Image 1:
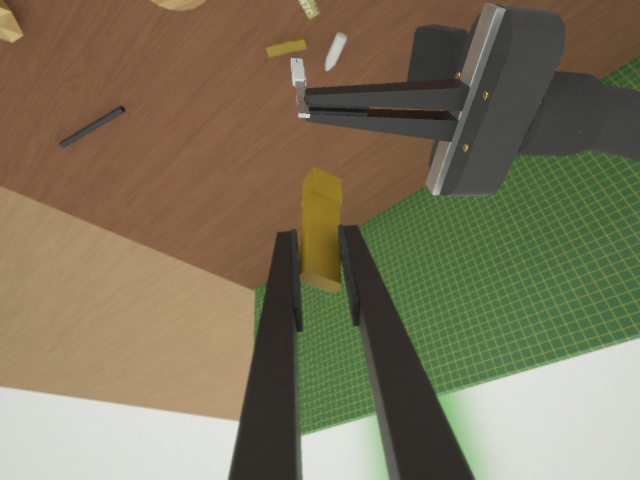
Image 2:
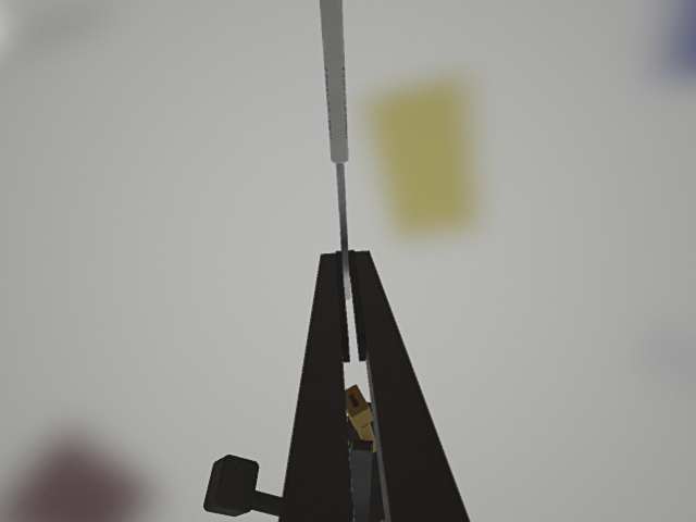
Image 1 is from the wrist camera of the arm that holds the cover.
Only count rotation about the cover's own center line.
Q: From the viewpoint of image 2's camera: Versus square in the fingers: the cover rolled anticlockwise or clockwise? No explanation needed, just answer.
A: anticlockwise
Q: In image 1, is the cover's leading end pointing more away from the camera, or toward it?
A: away
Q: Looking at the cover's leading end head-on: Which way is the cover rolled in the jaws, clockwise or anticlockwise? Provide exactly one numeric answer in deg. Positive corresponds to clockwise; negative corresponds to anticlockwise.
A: -32
